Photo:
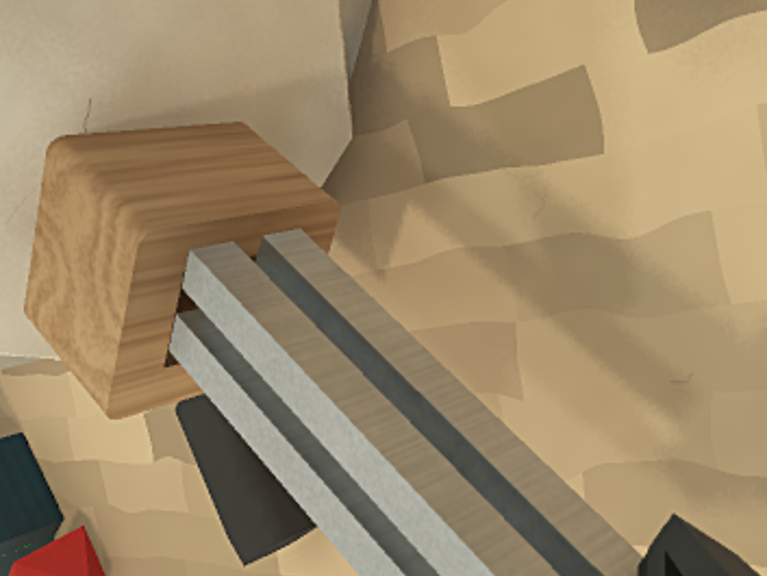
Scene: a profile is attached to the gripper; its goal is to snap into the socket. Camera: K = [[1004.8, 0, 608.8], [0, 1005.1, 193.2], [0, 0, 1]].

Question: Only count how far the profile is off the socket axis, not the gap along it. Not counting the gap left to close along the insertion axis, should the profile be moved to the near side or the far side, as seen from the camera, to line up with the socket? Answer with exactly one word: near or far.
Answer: far

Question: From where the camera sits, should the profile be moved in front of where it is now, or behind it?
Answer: behind
